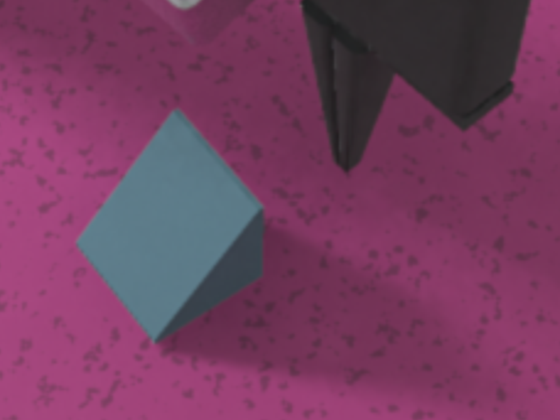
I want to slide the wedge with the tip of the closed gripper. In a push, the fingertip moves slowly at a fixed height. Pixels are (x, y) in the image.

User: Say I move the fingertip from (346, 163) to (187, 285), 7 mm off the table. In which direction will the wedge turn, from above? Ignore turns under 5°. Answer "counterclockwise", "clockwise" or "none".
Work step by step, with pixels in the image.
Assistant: In the image, it goes mostly left.
The center of mass is at (183, 228). Projected to the push's height, it's at (184, 240).
The push's line passes below the center of mass.
Pushing left, below the center of mass, turns it clockwise.
Answer: clockwise
